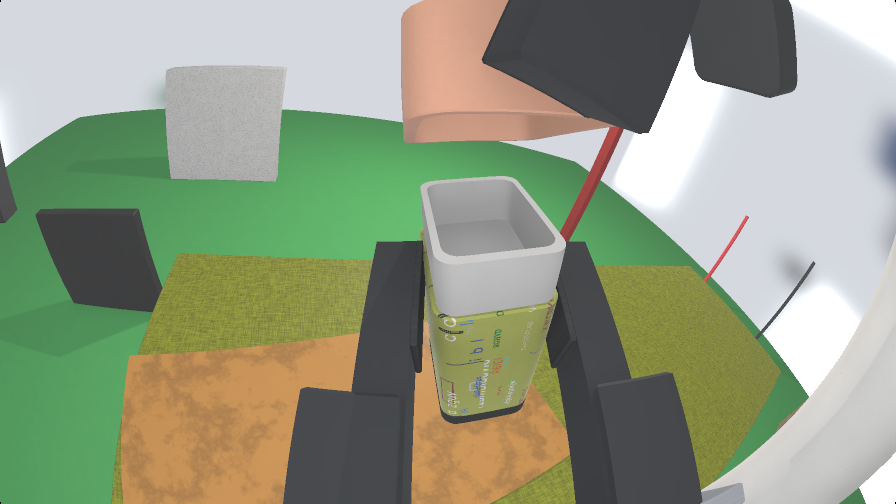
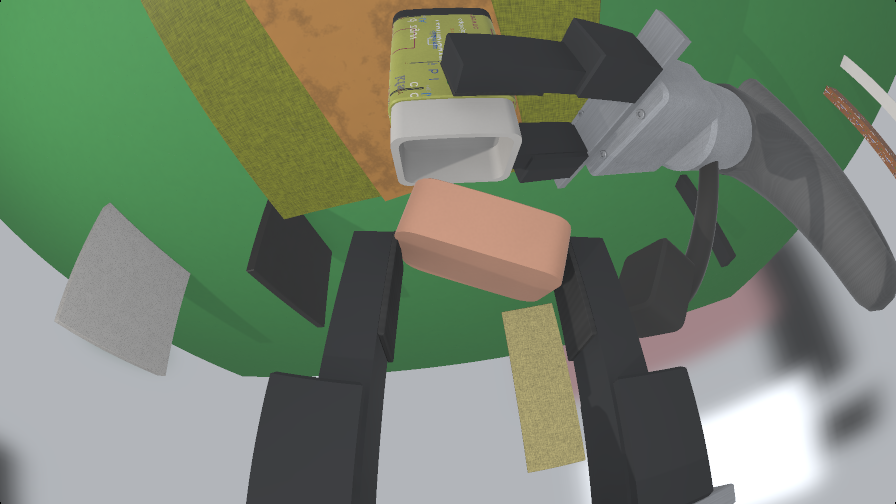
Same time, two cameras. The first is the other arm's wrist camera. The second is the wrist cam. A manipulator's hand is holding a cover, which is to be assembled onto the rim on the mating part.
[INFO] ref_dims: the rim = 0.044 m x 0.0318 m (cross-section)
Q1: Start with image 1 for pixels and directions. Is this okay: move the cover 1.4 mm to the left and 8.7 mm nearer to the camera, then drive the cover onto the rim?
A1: No. That move goes the wrong way. Tilt the cover's tail end 4.4 degrees to the right and 21.1 degrees nearer to the camera, pivoting on its leading end. Shift the cover 1.4 mm to the left and 8.7 mm further from the camera. Then push it straight on.
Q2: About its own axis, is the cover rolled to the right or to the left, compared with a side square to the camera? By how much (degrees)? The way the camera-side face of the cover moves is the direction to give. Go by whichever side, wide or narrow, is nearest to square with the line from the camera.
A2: 16.4 degrees right
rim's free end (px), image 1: (484, 209)
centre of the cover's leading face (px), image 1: (492, 131)
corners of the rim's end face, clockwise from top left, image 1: (419, 182), (512, 175), (572, 250), (435, 266)
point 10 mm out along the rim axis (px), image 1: (485, 175)
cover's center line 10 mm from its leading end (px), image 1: (490, 86)
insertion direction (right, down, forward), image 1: [0.02, 0.80, 0.59]
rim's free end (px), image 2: (455, 161)
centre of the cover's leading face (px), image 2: (488, 222)
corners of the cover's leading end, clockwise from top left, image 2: (413, 172), (579, 221), (541, 260), (420, 224)
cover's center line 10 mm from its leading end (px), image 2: (480, 249)
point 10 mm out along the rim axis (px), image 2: (458, 185)
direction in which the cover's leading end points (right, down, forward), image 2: [0.29, -0.90, 0.32]
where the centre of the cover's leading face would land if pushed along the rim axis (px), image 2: (479, 162)
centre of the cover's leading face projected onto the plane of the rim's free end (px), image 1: (488, 226)
